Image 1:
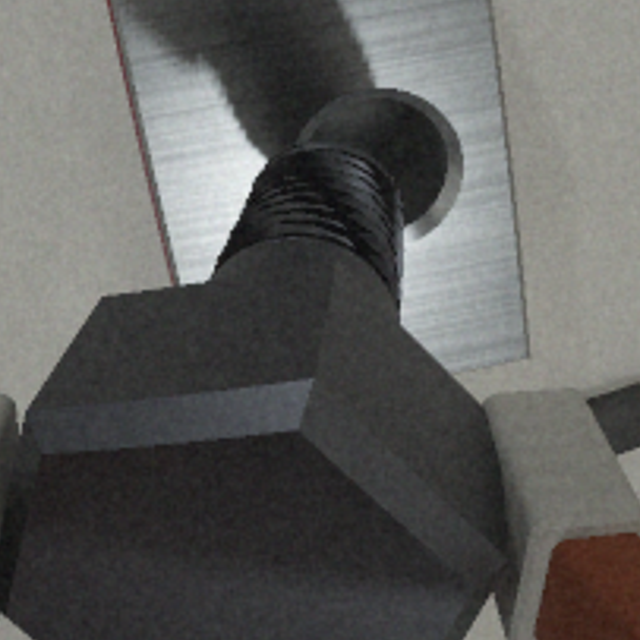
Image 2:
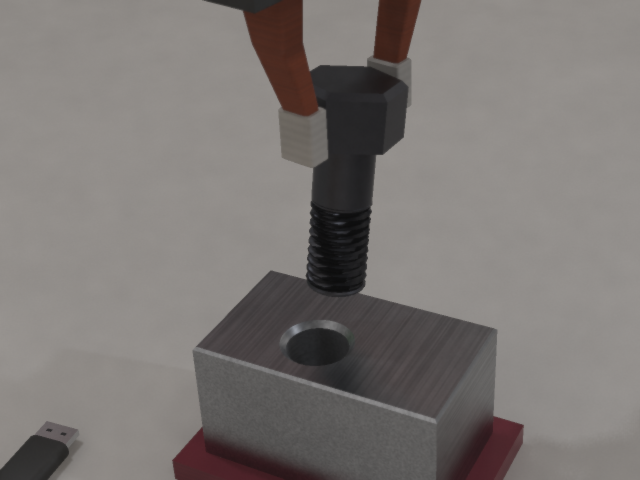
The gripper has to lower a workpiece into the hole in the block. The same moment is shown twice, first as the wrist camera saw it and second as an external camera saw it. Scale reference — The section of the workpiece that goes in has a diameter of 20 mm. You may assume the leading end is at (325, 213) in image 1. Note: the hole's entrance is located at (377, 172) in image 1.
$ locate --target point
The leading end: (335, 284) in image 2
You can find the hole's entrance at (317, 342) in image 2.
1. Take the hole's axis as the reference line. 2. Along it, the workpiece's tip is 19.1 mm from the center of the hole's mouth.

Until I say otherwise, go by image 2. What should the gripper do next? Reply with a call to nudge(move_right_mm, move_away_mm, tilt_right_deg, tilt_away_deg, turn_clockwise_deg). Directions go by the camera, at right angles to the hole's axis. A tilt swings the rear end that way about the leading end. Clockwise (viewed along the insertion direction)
nudge(-7.0, -5.7, -6, -7, 0)
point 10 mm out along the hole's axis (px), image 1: (386, 198)
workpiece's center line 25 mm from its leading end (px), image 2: (340, 214)
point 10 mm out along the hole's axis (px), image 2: (315, 317)
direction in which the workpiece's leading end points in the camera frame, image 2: [-0.06, 0.90, 0.43]
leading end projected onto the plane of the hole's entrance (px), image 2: (337, 330)
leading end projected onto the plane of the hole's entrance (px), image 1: (316, 161)
